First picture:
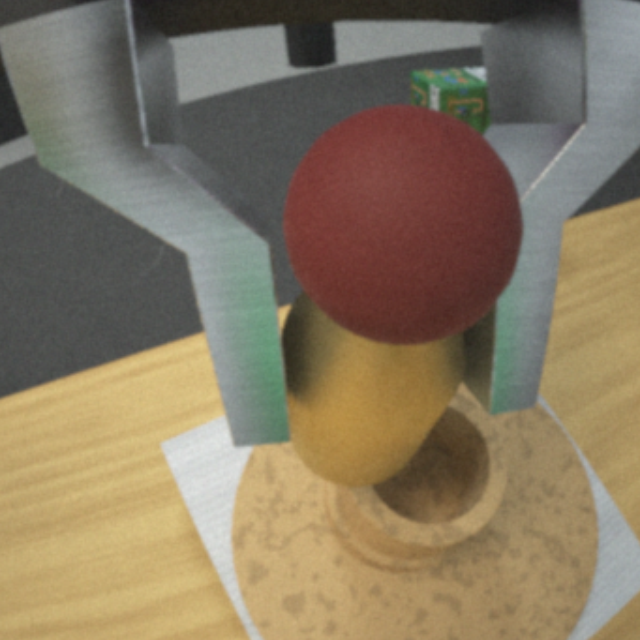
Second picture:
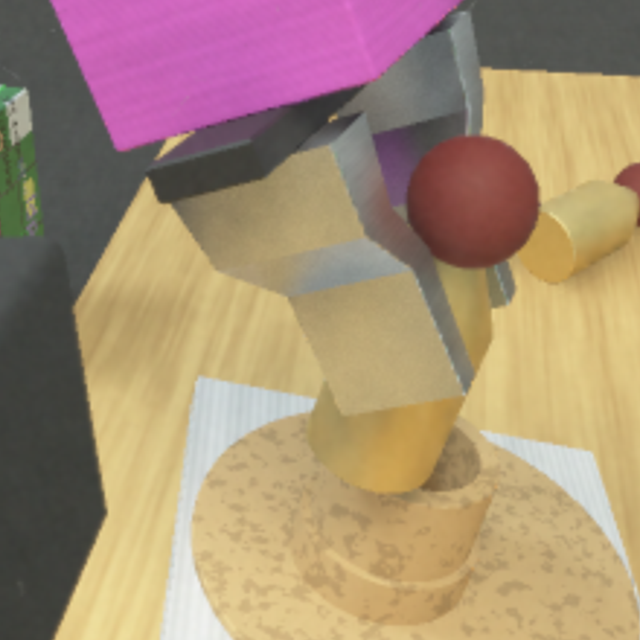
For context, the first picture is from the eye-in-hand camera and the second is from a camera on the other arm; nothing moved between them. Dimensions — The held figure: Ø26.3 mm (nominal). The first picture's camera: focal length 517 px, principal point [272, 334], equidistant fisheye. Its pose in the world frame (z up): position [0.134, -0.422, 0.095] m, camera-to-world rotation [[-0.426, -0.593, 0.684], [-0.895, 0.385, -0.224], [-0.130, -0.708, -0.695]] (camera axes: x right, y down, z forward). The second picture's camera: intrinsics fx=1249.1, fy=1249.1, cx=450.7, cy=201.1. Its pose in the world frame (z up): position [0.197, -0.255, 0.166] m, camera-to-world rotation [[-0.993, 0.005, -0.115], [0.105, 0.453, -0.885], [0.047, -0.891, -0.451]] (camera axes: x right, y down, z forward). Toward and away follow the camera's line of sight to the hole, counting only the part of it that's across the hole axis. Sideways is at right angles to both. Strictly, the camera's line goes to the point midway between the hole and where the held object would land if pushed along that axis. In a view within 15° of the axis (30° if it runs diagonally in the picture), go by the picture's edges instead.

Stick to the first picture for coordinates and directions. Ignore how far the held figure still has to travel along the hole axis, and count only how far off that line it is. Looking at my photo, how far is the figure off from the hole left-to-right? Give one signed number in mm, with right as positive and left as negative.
-17 mm
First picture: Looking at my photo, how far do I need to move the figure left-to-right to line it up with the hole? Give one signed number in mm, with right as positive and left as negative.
+17 mm
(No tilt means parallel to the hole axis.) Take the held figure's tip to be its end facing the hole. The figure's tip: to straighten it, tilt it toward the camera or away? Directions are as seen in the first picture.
Toward, by 4.1°.
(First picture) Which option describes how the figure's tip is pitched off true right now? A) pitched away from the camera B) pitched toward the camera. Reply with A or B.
A
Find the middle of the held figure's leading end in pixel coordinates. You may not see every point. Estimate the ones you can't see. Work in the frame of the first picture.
[354, 422]
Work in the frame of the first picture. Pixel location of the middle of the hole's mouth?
[430, 460]
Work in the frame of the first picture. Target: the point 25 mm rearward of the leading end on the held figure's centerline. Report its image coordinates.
[368, 368]
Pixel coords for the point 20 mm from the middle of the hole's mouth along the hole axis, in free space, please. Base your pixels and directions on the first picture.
[459, 423]
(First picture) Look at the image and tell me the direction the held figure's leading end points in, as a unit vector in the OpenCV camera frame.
[0.06, 0.48, 0.88]
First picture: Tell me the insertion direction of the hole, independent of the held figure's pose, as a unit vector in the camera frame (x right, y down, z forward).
[0.02, 0.53, 0.85]
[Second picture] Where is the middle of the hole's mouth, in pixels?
[419, 447]
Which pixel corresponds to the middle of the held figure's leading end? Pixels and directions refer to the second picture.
[370, 446]
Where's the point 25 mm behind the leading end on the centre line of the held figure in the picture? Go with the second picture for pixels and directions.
[411, 347]
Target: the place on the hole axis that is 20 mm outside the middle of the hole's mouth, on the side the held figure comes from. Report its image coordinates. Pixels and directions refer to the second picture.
[447, 369]
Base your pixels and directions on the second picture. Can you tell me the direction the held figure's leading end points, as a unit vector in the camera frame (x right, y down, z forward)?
[-0.34, 0.83, 0.45]
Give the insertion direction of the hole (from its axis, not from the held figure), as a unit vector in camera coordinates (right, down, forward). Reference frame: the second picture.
[-0.30, 0.86, 0.41]
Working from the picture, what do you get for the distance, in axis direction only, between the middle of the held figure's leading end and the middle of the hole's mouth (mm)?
7
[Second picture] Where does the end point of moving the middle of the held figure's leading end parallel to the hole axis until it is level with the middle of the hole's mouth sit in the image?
[360, 473]
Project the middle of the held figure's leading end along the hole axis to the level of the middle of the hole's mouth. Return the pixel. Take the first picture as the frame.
[350, 434]
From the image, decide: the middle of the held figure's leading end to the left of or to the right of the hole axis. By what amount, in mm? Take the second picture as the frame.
9 mm left
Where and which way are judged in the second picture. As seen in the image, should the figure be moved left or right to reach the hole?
Right
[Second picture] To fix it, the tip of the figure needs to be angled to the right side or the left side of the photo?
It needs to be angled to the right side.
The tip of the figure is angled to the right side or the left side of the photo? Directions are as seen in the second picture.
It is angled to the left side.
